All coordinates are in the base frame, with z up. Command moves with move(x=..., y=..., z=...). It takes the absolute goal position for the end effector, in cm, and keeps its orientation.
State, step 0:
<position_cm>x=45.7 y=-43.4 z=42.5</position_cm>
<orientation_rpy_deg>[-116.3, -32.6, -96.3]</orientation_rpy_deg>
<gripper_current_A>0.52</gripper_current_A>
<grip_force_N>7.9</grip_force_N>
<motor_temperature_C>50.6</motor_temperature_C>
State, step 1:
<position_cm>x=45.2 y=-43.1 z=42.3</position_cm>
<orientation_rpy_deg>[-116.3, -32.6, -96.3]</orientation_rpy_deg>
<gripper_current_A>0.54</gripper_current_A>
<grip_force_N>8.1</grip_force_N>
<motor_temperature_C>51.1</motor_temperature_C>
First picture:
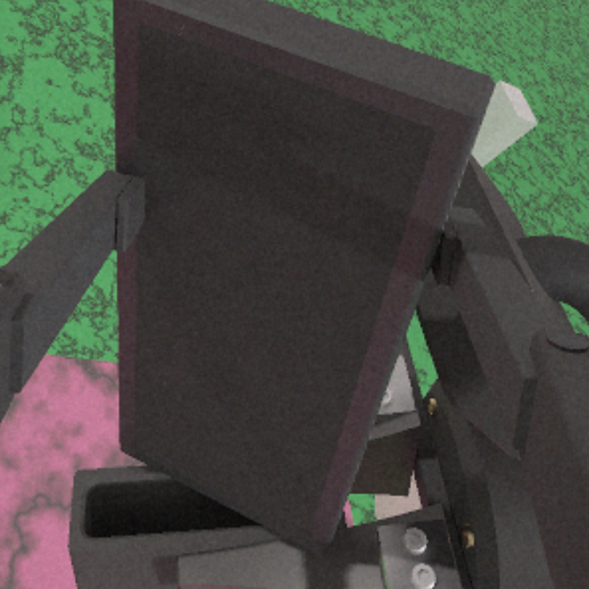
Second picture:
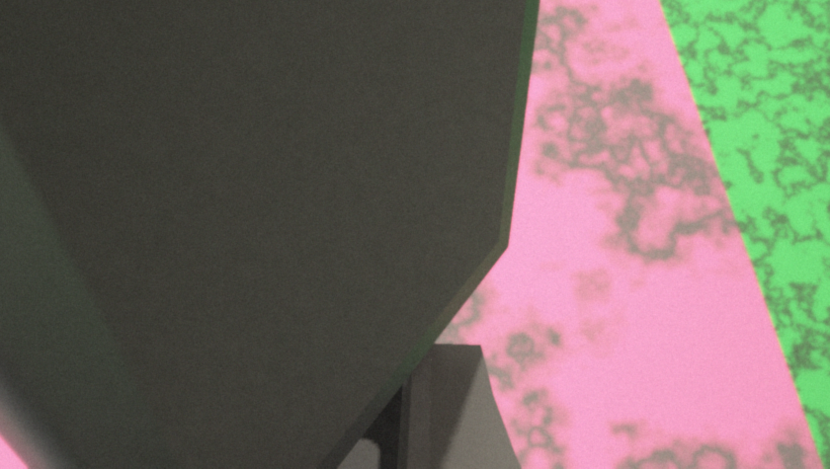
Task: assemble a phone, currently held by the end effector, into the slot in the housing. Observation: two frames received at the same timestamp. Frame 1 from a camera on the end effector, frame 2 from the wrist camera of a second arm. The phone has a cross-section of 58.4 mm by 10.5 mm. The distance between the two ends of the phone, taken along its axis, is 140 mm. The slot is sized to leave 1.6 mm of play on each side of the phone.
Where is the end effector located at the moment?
x=45.2 y=-43.1 z=42.3

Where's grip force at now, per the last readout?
8.1 N

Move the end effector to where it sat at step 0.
move(x=45.7, y=-43.4, z=42.5)
